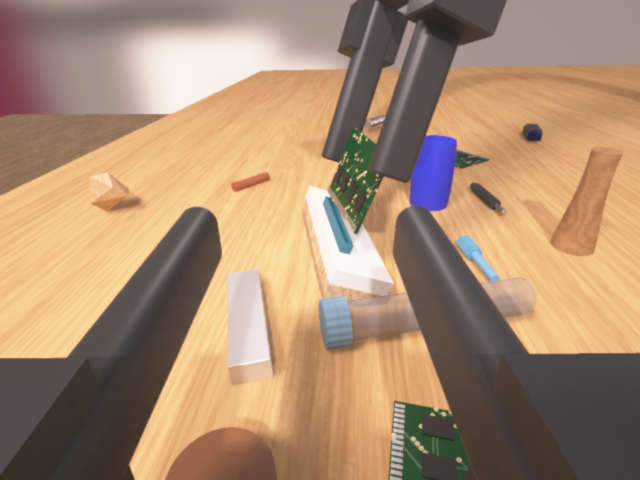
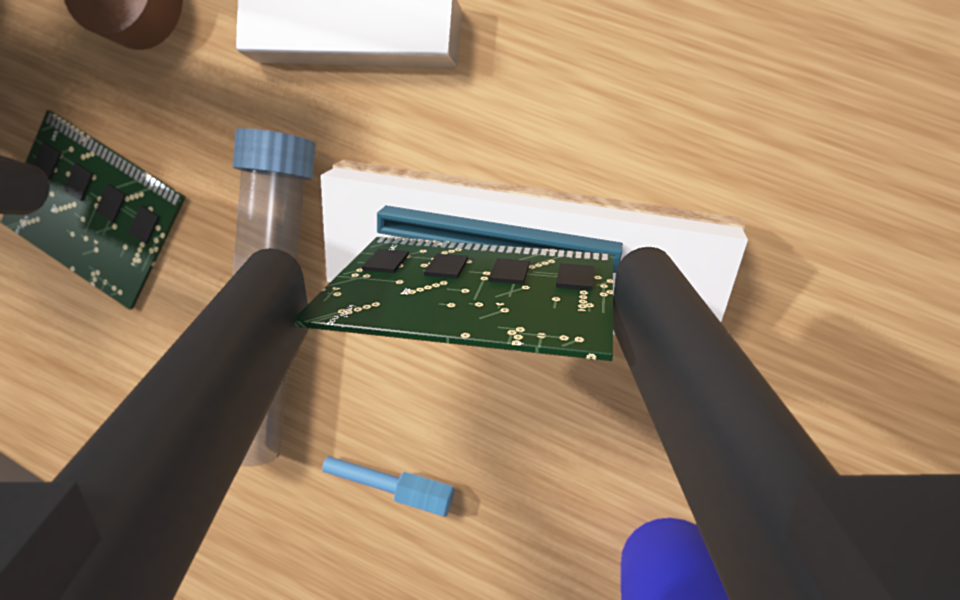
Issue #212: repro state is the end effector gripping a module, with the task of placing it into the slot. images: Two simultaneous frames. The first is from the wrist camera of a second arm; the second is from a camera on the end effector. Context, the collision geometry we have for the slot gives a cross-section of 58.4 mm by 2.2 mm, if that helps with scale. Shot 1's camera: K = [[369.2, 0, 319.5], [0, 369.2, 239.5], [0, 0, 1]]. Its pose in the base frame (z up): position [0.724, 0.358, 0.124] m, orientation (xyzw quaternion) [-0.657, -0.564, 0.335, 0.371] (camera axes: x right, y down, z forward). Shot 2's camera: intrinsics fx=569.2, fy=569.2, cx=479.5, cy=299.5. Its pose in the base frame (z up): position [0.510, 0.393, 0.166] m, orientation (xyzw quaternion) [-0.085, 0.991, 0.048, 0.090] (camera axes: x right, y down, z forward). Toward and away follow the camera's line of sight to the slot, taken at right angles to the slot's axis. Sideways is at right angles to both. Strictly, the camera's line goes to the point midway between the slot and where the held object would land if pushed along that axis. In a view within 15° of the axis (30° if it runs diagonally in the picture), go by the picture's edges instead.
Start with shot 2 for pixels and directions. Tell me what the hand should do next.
Roll the module 4.6 degrees clockwise, as seen from its tail end. Then slide it straight in.

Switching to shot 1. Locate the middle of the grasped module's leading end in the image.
(340, 211)

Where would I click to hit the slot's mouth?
(338, 217)

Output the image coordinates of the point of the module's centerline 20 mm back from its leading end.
(353, 179)

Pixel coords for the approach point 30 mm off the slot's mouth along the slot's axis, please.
(358, 170)

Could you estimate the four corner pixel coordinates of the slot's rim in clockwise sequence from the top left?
(328, 197), (331, 198), (350, 242), (346, 241)

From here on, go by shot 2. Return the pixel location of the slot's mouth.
(493, 242)

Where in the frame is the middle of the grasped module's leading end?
(490, 247)

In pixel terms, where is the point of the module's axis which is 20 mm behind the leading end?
(472, 283)

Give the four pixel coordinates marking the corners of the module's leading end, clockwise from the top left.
(380, 236), (609, 253), (608, 259), (380, 242)

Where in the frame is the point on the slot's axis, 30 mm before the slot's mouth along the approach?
(461, 295)

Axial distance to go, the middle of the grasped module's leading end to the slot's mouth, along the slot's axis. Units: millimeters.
4.1 mm

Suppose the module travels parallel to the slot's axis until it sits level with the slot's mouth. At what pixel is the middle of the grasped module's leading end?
(494, 241)

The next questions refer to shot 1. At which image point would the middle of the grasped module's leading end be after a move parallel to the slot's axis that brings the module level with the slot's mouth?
(337, 217)

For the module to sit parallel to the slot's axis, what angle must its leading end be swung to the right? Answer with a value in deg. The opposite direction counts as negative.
-0.5
